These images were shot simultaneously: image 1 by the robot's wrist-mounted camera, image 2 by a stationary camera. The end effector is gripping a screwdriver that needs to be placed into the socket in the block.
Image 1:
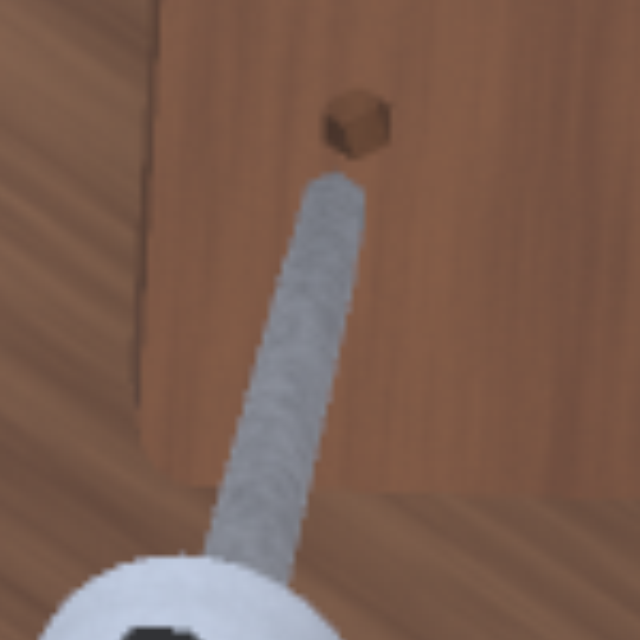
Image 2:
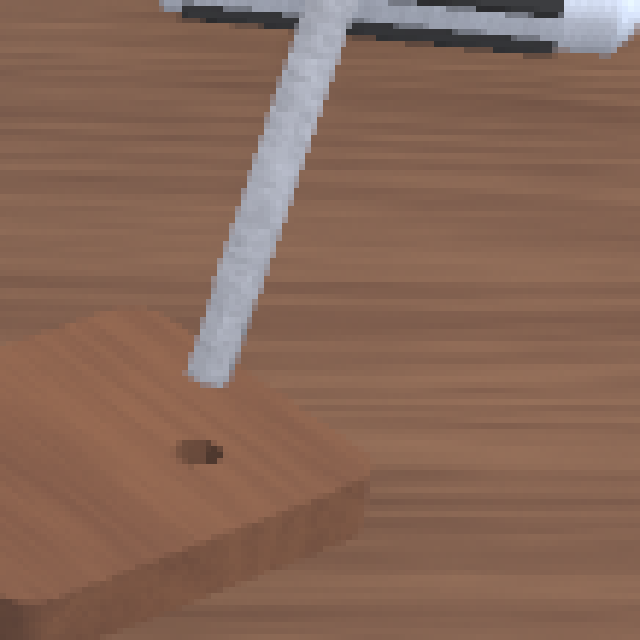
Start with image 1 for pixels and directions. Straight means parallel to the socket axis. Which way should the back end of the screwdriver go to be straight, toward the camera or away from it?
Away from the camera, by 6°.

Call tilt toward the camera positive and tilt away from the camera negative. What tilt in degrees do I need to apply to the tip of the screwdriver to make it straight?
+6°

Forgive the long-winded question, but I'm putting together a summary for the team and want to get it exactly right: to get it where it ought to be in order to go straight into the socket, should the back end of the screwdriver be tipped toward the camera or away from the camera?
Away

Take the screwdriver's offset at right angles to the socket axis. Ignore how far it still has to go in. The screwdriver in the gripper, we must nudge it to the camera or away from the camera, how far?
To the camera, 1.4 mm.

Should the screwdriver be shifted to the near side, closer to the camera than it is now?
Yes

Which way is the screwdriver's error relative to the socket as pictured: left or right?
Left

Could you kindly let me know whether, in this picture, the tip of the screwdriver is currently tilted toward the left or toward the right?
The tip is tilted toward the right.
